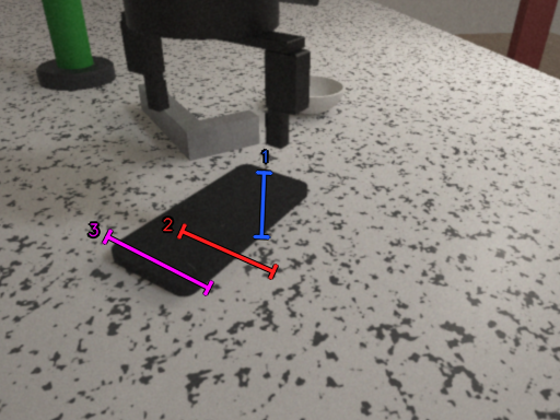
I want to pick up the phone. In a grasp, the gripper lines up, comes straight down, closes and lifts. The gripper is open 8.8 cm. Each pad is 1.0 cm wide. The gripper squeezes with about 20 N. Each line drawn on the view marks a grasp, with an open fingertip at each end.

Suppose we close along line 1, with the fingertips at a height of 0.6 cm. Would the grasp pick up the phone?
No
